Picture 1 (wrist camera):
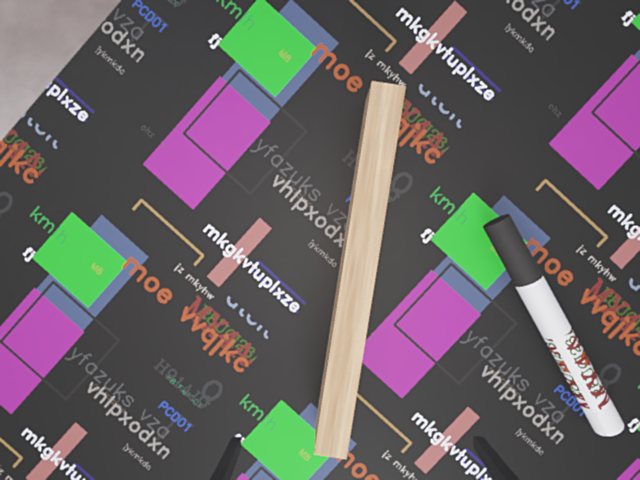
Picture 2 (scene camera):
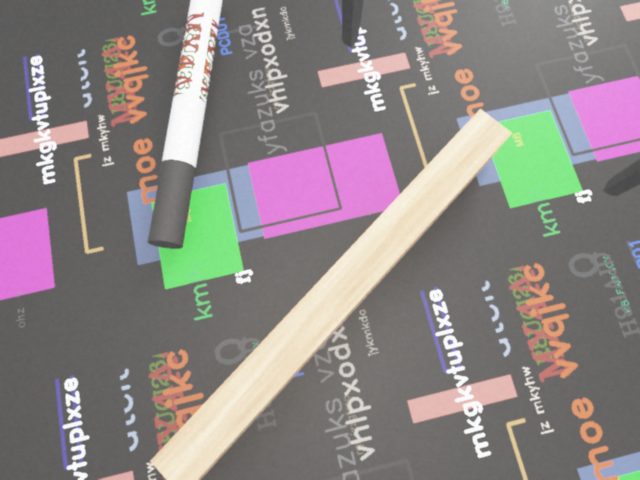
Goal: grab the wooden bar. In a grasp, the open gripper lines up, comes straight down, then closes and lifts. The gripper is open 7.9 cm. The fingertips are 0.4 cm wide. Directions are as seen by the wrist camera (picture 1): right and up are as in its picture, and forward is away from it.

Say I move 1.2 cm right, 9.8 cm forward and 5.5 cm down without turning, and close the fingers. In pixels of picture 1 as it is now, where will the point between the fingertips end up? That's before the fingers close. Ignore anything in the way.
[362, 449]

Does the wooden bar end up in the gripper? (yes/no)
no
